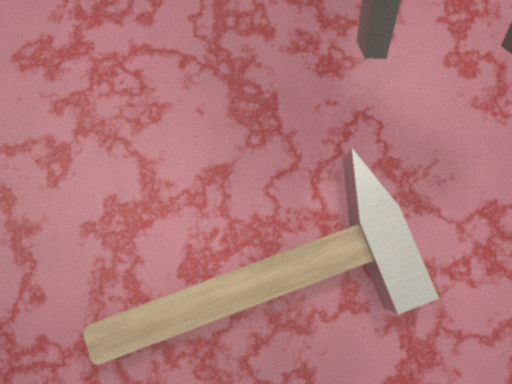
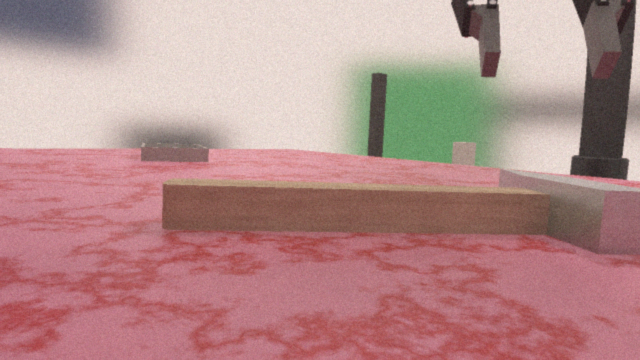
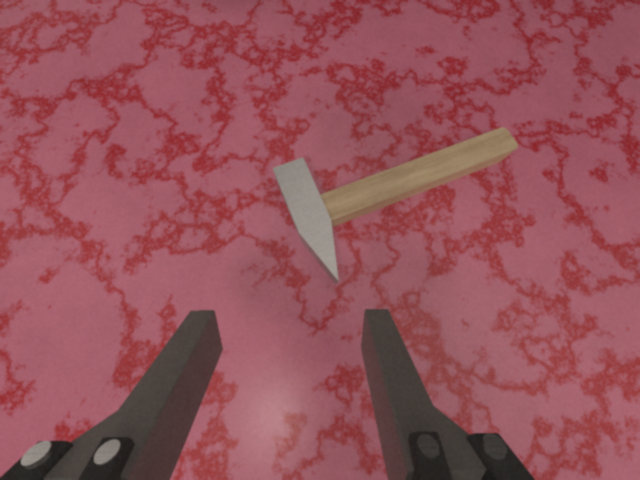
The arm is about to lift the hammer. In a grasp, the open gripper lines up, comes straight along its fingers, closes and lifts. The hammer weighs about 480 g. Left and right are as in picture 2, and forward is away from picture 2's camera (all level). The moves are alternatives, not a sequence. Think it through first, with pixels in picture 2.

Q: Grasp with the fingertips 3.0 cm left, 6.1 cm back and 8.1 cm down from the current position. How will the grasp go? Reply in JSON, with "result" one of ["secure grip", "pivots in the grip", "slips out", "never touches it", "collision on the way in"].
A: Open fingertips: (476, 193) and (597, 202)
Their height above the table: 1.4 cm
Way in: clear.
The fingers overlap it by 2.5 cm from their tips.
Width at the pads: 3.2 cm
Once gripped, the pads press on it about 5° from head-on.
Weight: about 480 g
Center of mass: (542, 205)
The pads can hold that.
Answer: {"result": "secure grip"}

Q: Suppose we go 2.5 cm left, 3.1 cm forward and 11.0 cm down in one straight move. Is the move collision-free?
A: Path of the gripper's tip: (546, 65) to (478, 218)
Height above the table: 9.5 cm to -1.6 cm
After 9.4 cm, a finger hits the table at (544, 202).
Answer: No
